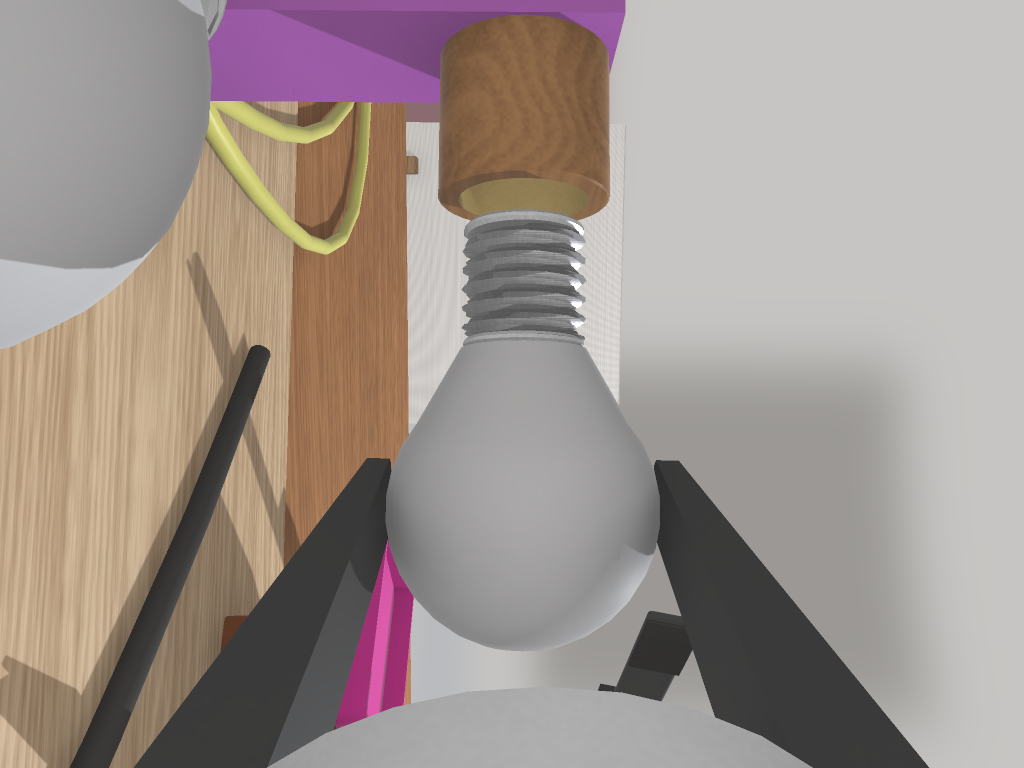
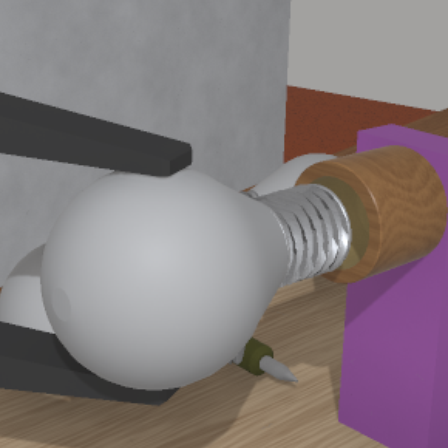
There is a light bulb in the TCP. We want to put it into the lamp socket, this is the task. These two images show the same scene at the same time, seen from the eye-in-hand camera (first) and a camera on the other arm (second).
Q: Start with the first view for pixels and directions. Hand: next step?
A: It's lined up and straight, so guide it straight in.
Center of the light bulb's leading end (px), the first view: (524, 227)
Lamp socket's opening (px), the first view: (523, 201)
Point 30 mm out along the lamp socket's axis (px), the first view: (522, 342)
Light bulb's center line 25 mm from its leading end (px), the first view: (523, 345)
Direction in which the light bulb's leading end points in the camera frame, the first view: [0.01, -1.00, 0.10]
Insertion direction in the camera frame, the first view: [0.01, -1.00, 0.10]
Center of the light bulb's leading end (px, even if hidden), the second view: (319, 226)
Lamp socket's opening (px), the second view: (333, 223)
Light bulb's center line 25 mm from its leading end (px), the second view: (256, 245)
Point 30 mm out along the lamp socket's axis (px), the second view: (257, 245)
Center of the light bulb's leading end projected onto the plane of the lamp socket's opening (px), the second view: (333, 222)
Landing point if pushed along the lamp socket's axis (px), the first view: (524, 201)
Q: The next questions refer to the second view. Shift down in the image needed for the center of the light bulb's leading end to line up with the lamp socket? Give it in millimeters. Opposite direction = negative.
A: 0.1
